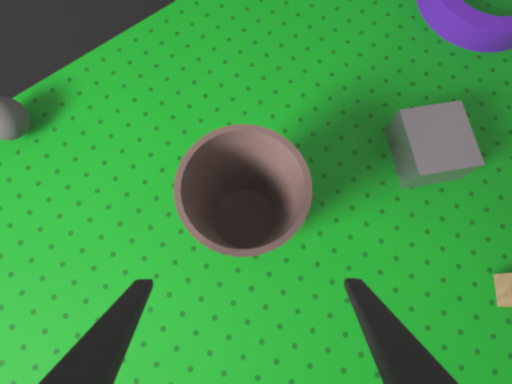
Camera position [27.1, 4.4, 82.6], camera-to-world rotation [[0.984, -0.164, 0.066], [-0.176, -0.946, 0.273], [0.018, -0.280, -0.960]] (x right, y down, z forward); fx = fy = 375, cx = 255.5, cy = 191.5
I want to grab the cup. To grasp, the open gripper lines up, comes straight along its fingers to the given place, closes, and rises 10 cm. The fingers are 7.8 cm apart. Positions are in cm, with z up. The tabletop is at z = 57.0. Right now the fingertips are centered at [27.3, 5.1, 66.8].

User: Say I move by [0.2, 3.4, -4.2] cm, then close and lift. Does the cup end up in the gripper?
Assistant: Yes

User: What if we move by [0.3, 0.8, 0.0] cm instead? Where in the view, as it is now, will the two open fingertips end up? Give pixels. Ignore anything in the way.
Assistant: [157, 261] and [345, 261]

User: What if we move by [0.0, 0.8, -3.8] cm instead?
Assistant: [169, 269] and [322, 269]
